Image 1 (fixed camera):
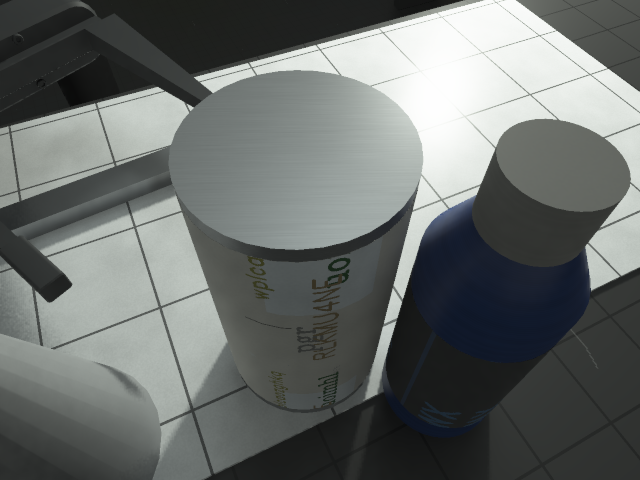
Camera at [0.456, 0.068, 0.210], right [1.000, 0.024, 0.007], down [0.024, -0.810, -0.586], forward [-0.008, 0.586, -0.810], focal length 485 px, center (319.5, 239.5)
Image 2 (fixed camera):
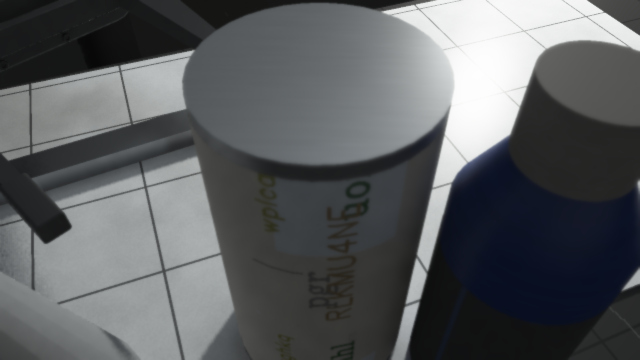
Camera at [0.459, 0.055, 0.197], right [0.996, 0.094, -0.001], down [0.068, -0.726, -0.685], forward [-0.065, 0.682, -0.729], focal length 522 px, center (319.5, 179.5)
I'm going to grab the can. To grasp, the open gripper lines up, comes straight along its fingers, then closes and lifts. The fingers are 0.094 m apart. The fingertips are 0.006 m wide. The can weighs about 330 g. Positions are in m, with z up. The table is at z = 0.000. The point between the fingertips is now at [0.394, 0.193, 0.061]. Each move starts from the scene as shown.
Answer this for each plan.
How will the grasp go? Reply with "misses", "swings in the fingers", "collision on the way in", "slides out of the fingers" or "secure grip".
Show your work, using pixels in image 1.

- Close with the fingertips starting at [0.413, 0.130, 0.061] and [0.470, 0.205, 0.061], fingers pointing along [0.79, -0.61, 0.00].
Open fingertips: [189, 350] and [359, 184]
Their height above the table: 0.061 m
Way in: clear.
The fingers overlap it by 0.024 m from their tips.
Width at the pads: 0.062 m
Once gripped, the pads press on it about 15° from head-on.
Weight: about 330 g
Center of mass: [302, 270]
The pads can hold that.
Answer: secure grip

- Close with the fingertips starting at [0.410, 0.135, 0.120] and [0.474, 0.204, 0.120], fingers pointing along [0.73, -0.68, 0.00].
Open fingertips: [127, 230] and [384, 61]
Their height above the table: 0.120 m
Way in: clear.
The fingers overlap it by 0.023 m from their tips.
Width at the pads: 0.061 m
Once gripped, the pads press on it about 20° from head-on.
Weight: about 330 g
Center of mass: [302, 270]
The pads can hold that.
Answer: secure grip
